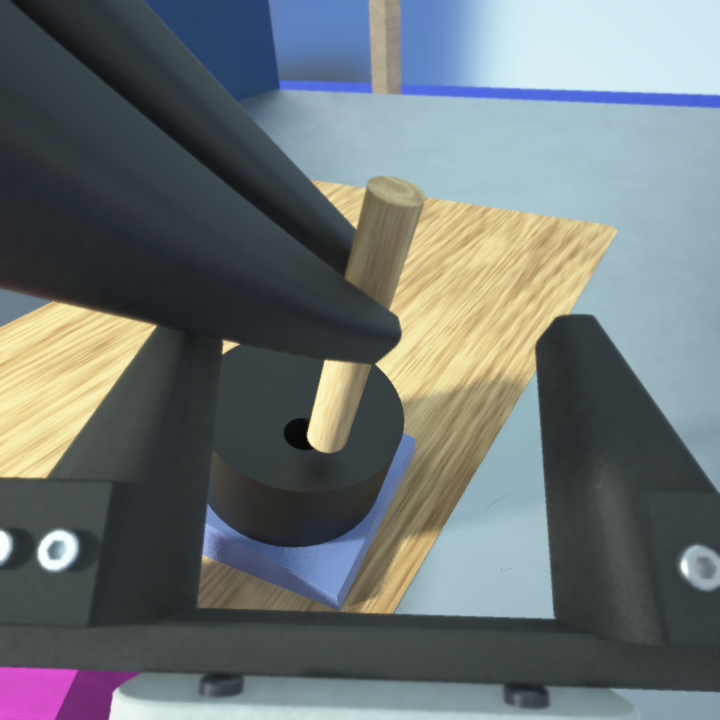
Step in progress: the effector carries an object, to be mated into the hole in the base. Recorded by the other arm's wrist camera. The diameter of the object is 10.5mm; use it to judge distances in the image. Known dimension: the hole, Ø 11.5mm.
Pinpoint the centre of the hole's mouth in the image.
[304, 433]
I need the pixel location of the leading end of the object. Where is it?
[327, 436]
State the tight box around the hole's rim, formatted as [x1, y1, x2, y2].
[283, 418, 324, 450]
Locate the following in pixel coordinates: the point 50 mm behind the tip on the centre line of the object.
[370, 284]
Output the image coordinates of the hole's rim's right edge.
[323, 438]
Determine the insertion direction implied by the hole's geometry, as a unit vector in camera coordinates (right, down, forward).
[-0.20, 0.72, 0.67]
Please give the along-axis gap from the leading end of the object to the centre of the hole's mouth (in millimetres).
8 mm
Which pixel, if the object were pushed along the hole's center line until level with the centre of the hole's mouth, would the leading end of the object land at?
[322, 453]
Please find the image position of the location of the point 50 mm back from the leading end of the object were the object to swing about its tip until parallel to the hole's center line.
[367, 281]
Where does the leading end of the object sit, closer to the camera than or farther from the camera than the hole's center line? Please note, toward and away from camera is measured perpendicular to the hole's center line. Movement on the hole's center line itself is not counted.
Closer
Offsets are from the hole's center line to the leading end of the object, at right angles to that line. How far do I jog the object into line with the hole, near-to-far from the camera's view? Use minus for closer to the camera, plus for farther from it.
+5 mm
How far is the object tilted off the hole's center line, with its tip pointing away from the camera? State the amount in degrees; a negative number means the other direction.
1
